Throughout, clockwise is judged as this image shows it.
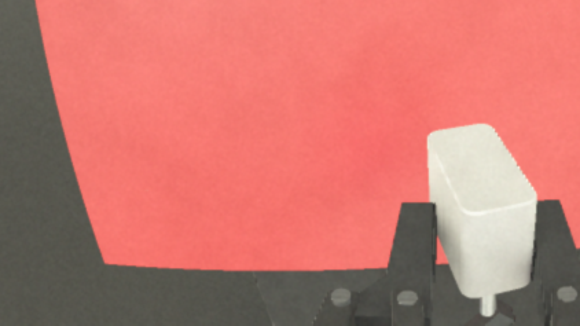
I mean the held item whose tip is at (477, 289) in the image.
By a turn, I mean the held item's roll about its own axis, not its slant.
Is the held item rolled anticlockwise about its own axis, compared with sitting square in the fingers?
Yes
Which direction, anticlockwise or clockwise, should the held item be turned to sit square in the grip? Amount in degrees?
16° clockwise
